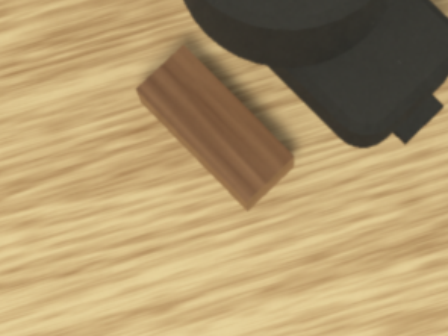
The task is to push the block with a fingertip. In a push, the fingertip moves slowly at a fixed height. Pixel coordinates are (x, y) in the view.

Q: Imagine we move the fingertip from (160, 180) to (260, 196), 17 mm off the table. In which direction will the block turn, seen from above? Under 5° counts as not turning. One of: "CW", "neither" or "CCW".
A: CCW
